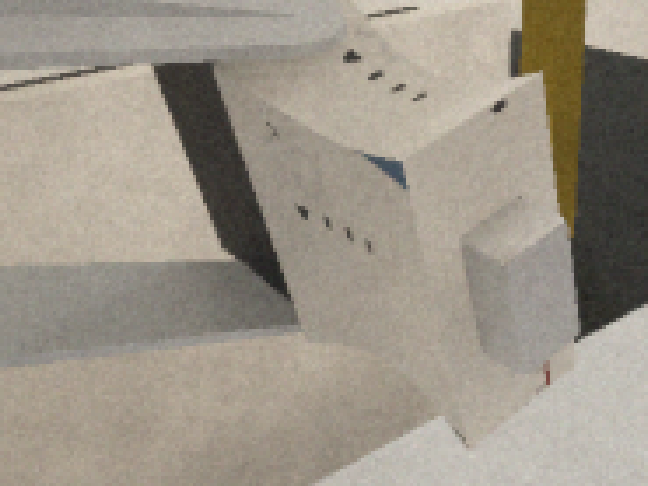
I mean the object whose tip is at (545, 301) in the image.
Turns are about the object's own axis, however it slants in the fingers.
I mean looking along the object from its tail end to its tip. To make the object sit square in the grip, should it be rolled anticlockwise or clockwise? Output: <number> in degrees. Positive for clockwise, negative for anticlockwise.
-9
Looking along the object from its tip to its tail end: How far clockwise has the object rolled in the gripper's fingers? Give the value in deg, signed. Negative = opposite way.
-9
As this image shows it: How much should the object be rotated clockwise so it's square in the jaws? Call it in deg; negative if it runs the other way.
9
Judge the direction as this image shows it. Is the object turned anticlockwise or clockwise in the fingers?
Anticlockwise
